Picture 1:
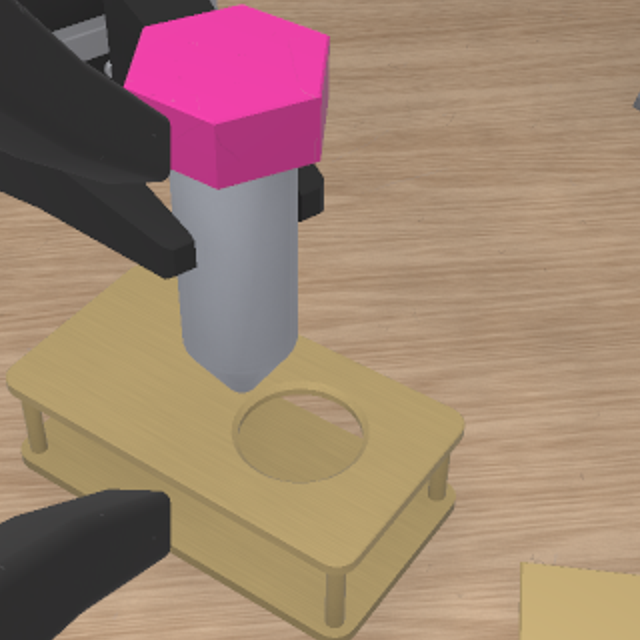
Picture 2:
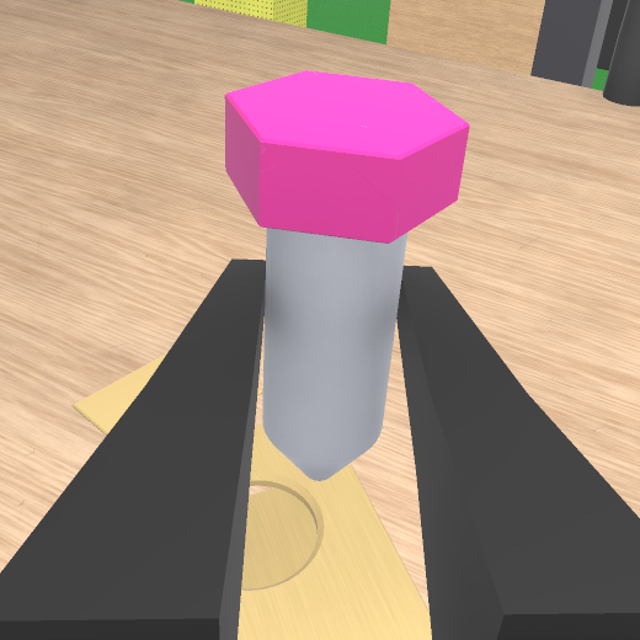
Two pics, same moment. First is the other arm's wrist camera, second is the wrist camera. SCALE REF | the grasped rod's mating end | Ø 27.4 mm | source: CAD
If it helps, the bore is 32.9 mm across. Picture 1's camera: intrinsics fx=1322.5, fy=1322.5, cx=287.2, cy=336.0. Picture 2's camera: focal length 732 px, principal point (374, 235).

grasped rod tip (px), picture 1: (242, 382)
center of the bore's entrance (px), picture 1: (300, 429)
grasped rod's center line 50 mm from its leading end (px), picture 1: (235, 222)
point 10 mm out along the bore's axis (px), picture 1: (300, 403)
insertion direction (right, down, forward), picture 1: [0.00, 0.73, 0.69]
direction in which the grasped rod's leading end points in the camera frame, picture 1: [0.00, 0.73, 0.69]
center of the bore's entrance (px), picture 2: (253, 526)
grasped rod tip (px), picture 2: (319, 469)
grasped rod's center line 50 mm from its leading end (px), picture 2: (332, 297)
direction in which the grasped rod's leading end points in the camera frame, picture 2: [-0.09, 0.87, 0.49]
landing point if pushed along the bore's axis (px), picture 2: (313, 536)
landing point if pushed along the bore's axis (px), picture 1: (244, 448)
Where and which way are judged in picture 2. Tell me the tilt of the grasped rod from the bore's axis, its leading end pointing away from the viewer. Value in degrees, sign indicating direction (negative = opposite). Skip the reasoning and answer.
0
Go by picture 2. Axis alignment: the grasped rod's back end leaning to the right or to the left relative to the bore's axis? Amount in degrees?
0°
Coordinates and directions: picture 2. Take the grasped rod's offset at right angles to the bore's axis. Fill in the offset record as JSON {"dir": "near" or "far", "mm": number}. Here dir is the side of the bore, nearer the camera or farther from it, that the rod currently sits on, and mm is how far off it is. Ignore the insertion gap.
{"dir": "near", "mm": 2.9}
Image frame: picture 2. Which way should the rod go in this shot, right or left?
It should go left.
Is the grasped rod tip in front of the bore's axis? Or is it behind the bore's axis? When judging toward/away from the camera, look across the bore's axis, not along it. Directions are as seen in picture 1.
in front
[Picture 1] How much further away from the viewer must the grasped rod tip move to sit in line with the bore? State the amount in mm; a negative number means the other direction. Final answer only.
+6.0
